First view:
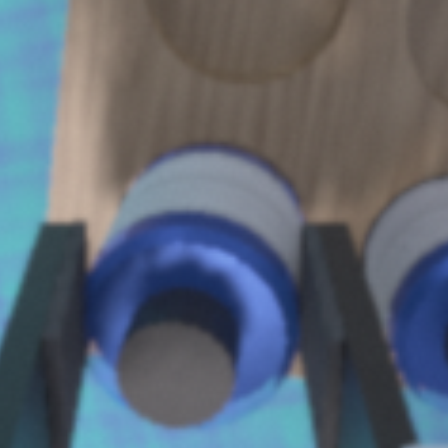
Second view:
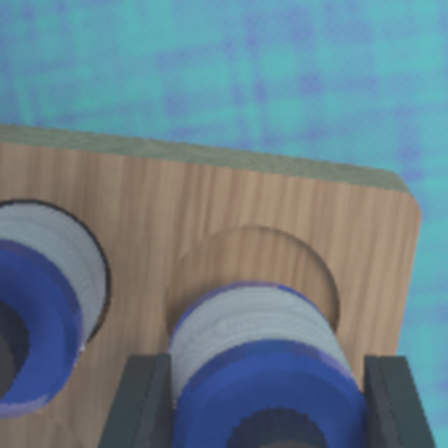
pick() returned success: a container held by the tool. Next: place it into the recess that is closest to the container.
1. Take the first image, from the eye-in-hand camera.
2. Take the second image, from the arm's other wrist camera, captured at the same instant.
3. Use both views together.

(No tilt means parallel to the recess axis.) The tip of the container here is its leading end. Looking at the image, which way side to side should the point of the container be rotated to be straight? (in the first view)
Left

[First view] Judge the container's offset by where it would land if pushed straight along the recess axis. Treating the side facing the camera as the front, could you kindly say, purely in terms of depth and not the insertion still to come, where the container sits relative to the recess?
In front of it

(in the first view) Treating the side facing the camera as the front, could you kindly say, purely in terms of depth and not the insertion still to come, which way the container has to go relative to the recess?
Toward the back

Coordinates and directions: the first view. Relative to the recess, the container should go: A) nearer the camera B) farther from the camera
B
